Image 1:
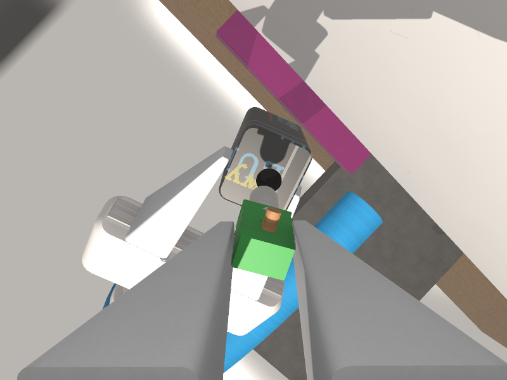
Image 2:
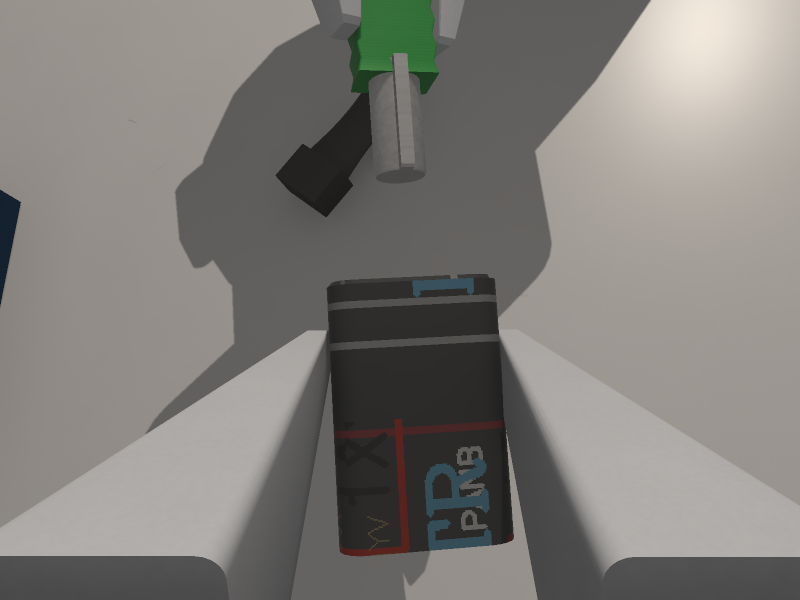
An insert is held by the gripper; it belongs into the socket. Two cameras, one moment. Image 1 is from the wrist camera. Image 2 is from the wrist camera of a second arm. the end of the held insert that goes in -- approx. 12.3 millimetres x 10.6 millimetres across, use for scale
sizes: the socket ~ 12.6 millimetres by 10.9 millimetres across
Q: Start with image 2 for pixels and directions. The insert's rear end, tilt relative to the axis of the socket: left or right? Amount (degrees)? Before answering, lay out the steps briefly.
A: Tip at (400, 176)
30 mm back along its center line: (390, 35)
If it were straight, that would be at (392, 35)
The difference has a component of 1.4 px left
At about 4.81 px/mm, that's 1.4 / 4.81 = 0.3 mm
Its rear end leans asin(0.3 / 30) = 1° that way, so its tip points right
Answer: left, 1°
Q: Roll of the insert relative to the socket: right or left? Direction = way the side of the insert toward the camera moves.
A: right
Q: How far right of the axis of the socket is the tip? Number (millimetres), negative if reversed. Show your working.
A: Tip at (400, 176), socket at (418, 286)
Gap along the axis ≈ 22.5 mm
Pushed straight in, it lands at (407, 286)
Its miss has a component of 11.5 px left
Scale that way ≈ 4.98 px/mm
Offset = 11.5 / 4.98 = 2.3 mm
Answer: -2.3
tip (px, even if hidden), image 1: (263, 198)
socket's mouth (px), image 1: (268, 180)
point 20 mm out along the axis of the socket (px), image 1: (269, 197)
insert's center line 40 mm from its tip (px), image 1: (263, 249)
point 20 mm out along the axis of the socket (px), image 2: (412, 189)
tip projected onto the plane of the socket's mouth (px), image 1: (263, 179)
